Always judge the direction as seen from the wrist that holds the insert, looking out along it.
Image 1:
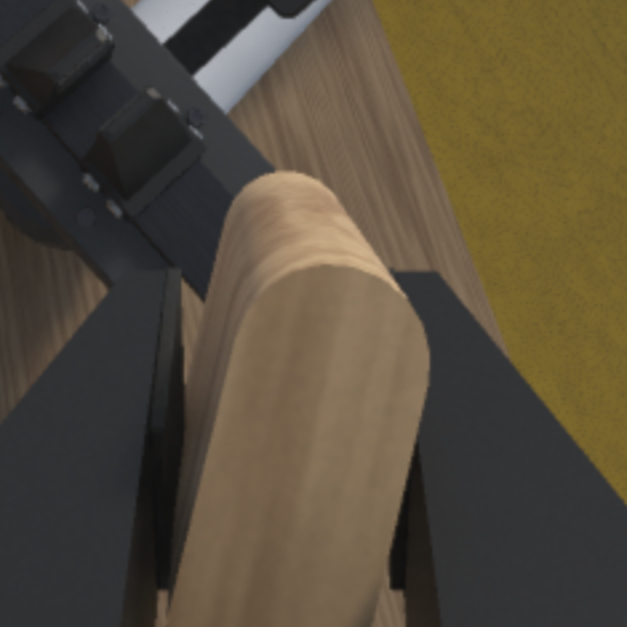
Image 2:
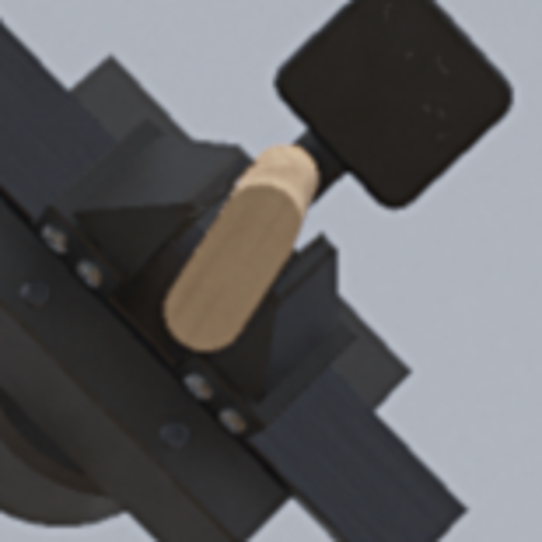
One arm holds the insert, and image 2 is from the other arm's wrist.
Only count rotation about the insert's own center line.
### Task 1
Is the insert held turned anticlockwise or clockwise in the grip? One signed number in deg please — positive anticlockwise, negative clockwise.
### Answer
-13.9
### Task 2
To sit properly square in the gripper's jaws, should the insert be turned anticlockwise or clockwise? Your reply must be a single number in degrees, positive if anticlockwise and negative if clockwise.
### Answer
+13.9
